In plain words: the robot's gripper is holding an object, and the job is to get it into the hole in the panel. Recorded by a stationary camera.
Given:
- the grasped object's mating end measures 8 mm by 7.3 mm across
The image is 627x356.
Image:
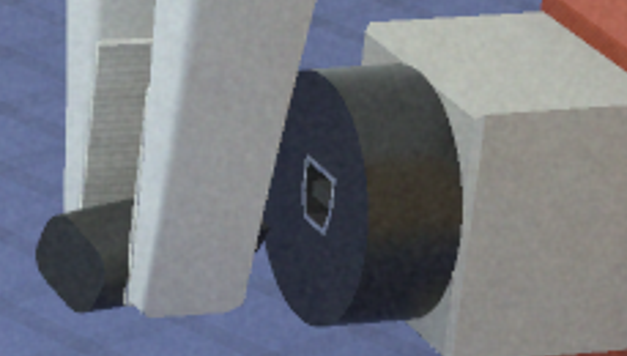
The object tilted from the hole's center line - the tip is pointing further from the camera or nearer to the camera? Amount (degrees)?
Further, 20 degrees
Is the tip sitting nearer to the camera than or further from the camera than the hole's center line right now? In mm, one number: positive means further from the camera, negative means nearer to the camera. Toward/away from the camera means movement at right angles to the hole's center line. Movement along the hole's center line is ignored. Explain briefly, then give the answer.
Tip at (244, 228), hole at (317, 196)
Gap along the axis ≈ 10.7 mm
Pushed straight in, it lands at (315, 222)
Its miss has a component of 4.2 px further from the camera
Scale that way ≈ 3.05 px/mm
Offset = 4.2 / 3.05 = 1.4 mm
Final answer: +1.4
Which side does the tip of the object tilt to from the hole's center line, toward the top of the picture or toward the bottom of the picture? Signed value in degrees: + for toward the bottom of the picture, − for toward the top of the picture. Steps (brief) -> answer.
Tip at (244, 228)
30 mm back along its center line: (83, 261)
If it were straight, that would be at (41, 243)
The difference has a component of 20.5 px toward the bottom of the picture
At about 7.41 px/mm, that's 20.5 / 7.41 = 2.8 mm
Its rear end leans asin(2.8 / 30) = 5° that way, so its tip points toward the top of the picture
Final answer: -5
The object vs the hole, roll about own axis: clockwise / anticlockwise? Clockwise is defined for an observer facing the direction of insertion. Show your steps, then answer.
Across its tip, its midline runs from (227, 209) to (261, 246)
Matched to the hole, that would run from (224, 218) to (264, 238)
So it's rolled about 21° clockwise
Final answer: Clockwise
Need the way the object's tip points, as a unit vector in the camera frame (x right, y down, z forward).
[0.79, -0.19, 0.58]
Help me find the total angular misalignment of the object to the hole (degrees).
20 degrees
